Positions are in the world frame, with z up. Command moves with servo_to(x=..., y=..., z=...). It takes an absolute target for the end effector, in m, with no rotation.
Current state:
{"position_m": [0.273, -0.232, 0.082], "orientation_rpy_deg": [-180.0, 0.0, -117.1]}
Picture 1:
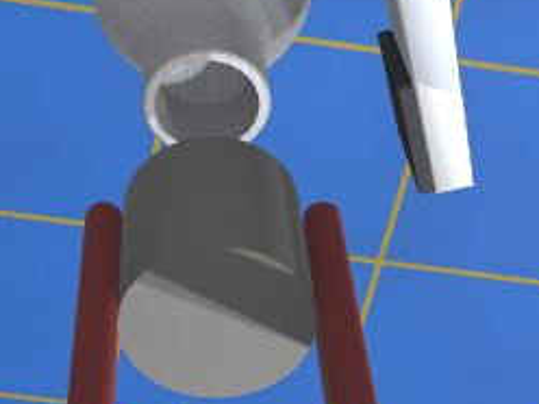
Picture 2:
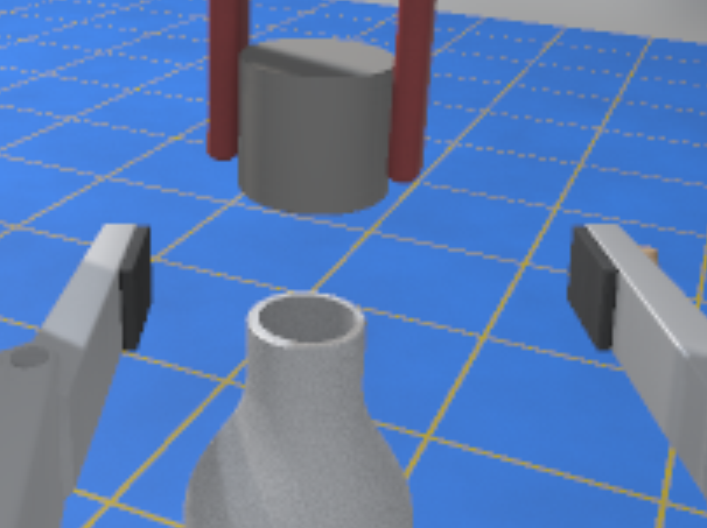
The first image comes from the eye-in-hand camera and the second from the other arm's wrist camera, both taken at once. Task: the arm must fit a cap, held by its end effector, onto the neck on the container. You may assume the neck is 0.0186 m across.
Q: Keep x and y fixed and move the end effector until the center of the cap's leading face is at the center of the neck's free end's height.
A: servo_to(x=0.273, y=-0.232, z=0.060)
